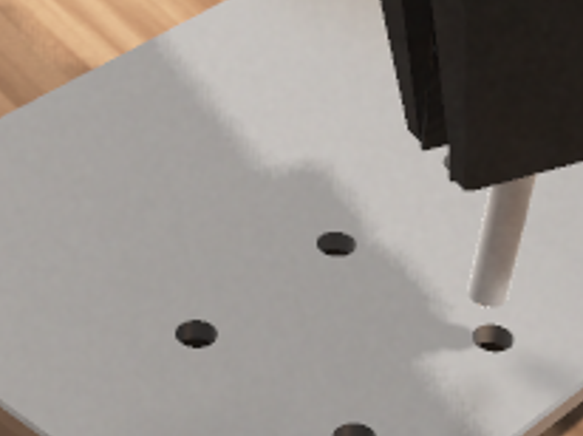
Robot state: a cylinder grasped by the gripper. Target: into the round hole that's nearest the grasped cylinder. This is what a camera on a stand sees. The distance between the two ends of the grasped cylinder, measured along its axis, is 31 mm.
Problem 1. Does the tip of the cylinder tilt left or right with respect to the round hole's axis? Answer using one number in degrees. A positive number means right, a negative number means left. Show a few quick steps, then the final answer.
Tip at (486, 297)
10 mm back along its center line: (503, 224)
If it were straight, that would be at (495, 219)
The difference has a component of 8.1 px right
At about 10.02 px/mm, that's 8.1 / 10.02 = 0.8 mm
Its rear end leans asin(0.8 / 10) = 5° that way, so its tip points left
Answer: -5

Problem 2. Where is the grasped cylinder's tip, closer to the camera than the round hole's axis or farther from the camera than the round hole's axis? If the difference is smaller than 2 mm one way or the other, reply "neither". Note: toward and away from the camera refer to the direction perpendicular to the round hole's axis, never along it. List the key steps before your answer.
Tip at (486, 297), round hole at (493, 338)
Gap along the axis ≈ 6.3 mm
Pushed straight in, it lands at (480, 344)
Its miss has a component of 8.0 px closer to the camera
Scale that way ≈ 6.17 px/mm
Offset = 8.0 / 6.17 = 1.3 mm
Answer: neither

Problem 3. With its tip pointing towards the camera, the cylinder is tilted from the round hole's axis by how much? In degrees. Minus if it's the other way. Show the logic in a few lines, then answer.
If it were straight, the cylinder would be seen about 51° from end-on
It's seen about 48° from end-on
Its rear end leans 51 - 48 = 3° closer to the camera, so its tip points farther from the camera
Answer: -3

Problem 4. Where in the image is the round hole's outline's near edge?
(491, 351)

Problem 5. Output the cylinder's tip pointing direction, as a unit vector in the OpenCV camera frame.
[-0.11, 0.81, 0.58]

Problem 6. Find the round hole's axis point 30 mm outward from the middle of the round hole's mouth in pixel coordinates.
(522, 101)

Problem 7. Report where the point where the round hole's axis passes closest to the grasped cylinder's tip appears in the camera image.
(498, 291)

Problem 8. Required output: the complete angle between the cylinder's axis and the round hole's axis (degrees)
6°
